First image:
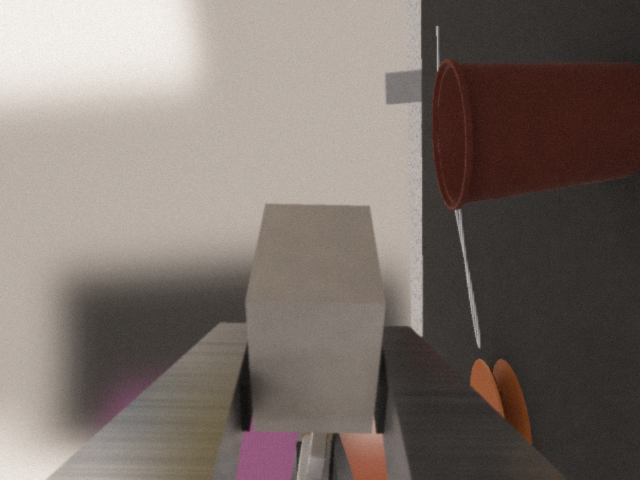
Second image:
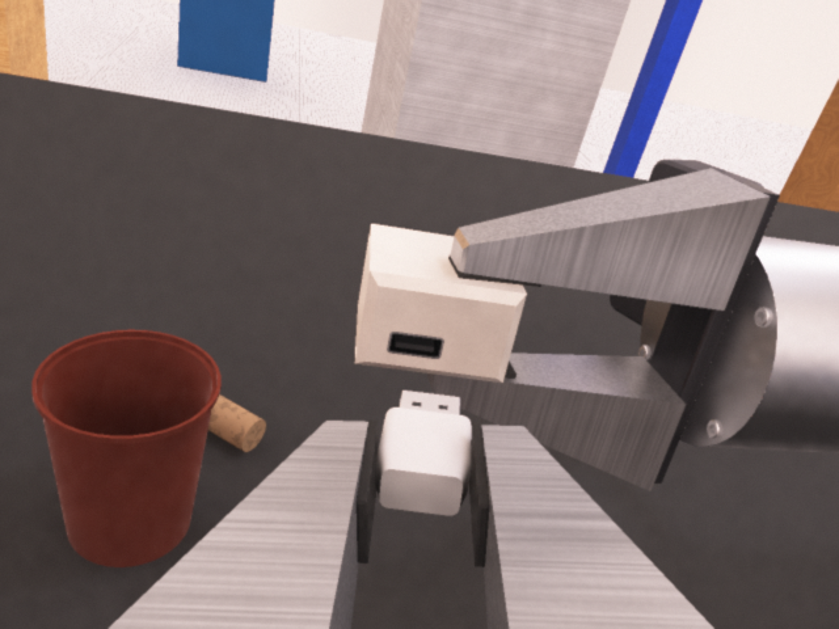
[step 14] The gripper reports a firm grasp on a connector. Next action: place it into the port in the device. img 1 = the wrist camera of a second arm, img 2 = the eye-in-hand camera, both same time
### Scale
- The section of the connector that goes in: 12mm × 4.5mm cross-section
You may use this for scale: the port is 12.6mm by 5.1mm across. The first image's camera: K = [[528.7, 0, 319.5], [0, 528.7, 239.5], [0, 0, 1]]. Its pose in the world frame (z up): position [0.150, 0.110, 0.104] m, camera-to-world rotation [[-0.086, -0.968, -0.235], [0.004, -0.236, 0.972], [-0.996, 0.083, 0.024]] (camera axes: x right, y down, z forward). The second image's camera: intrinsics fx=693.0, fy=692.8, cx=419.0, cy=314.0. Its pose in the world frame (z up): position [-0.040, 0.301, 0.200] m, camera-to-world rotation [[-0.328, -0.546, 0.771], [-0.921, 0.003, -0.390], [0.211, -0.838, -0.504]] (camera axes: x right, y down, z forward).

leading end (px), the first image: (319, 437)
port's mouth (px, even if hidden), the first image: (329, 360)
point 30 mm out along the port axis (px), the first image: (326, 436)
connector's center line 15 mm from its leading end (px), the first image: (314, 464)
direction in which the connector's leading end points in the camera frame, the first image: [0.10, -0.77, -0.63]
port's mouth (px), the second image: (415, 345)
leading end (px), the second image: (430, 402)
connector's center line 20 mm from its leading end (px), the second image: (424, 453)
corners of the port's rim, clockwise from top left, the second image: (392, 332), (442, 339), (438, 357), (388, 350)
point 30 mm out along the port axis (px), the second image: (422, 413)
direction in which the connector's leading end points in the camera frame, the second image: [0.06, -0.33, 0.94]
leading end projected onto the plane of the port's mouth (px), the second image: (421, 338)
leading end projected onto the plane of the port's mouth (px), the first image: (321, 363)
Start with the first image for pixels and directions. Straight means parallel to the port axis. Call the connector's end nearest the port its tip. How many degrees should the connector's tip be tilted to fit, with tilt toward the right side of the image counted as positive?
-5°
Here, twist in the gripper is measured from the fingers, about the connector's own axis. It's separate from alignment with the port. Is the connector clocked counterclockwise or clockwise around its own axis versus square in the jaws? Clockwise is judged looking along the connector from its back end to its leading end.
clockwise
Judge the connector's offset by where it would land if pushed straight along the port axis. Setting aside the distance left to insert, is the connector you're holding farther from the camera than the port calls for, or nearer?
Nearer
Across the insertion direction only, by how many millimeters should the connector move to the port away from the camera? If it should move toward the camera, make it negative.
+1.3 mm
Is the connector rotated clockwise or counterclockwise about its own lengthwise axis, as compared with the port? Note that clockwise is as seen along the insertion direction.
counterclockwise
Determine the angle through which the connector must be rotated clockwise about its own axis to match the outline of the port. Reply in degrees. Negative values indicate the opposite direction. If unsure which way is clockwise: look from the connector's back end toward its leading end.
+4
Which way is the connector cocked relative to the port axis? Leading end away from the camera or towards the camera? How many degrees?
8 deg towards
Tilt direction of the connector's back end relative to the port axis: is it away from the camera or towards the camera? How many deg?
8 deg away
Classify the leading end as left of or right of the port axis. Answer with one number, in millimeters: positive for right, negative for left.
-2.1
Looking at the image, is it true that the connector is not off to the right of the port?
Yes
